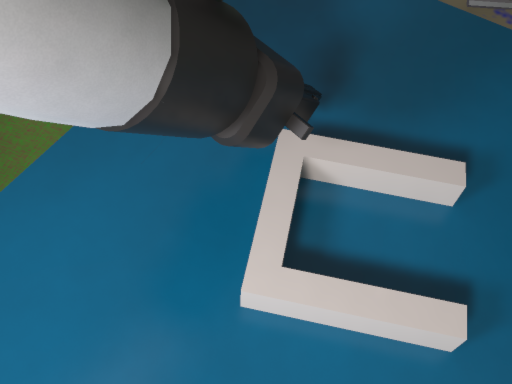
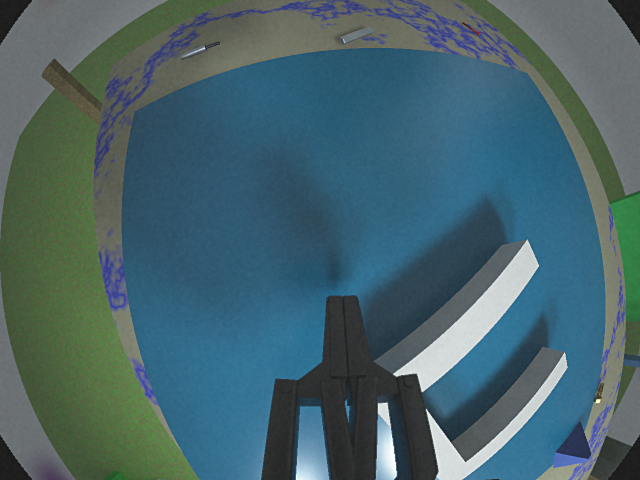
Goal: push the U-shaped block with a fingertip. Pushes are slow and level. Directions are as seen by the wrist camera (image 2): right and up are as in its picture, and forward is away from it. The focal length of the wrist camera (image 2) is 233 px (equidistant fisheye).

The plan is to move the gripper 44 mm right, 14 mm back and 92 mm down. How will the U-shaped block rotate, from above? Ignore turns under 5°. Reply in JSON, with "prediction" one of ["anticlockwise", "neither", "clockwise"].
{"prediction": "anticlockwise"}

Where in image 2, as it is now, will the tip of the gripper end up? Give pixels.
(411, 450)

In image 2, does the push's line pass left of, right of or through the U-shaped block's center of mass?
Left of it

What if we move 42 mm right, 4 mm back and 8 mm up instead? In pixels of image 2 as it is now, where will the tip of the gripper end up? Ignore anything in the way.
(430, 287)

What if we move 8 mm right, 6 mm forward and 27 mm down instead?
(354, 352)
